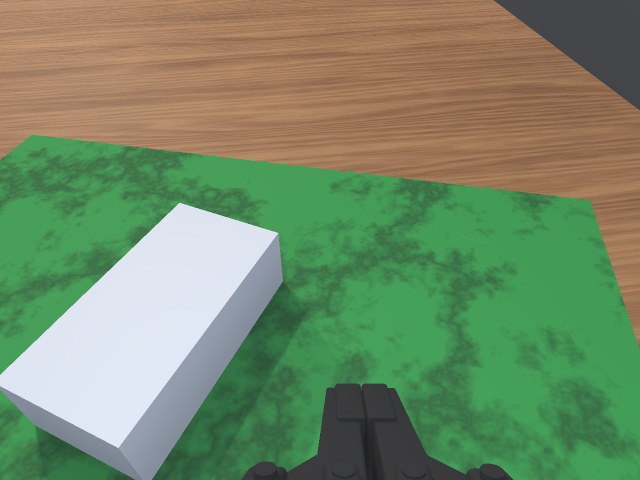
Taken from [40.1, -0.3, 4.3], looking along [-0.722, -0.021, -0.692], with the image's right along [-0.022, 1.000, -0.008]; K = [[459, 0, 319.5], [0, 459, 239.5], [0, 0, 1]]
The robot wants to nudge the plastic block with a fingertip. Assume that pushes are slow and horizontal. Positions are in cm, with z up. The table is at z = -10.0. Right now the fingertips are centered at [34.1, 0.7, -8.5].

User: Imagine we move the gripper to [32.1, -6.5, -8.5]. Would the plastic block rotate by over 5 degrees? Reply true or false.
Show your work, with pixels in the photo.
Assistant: The push goes from [360, 417] to [135, 354].
In the photo, it goes mostly left.
The center of mass is at [166, 321].
The push's line passes below the center of mass.
Pushing left, below the center of mass, turns it clockwise.
Answer: true

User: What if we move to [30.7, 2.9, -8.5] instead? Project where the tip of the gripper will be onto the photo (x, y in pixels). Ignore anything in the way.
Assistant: [420, 321]

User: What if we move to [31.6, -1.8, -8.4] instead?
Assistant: [281, 339]

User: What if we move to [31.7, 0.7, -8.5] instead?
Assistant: [357, 345]

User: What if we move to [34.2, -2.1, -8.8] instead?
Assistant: [265, 422]

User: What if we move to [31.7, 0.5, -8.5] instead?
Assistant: [351, 346]

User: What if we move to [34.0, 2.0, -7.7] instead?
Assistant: [409, 403]
